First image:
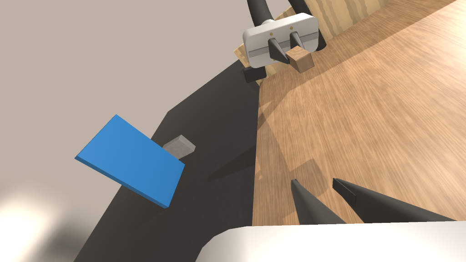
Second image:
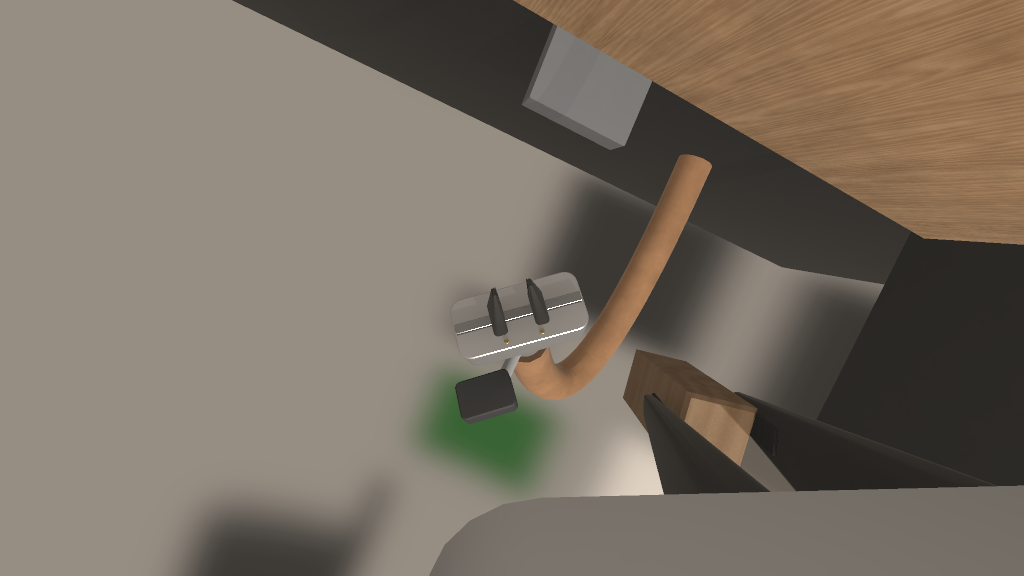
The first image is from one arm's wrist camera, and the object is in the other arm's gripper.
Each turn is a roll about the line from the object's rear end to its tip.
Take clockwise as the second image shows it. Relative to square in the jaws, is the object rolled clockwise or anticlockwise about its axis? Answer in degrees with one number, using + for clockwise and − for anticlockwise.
15
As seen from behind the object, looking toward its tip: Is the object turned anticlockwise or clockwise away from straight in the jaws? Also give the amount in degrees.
15° clockwise
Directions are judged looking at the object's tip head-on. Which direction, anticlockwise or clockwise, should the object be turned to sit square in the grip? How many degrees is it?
15° clockwise
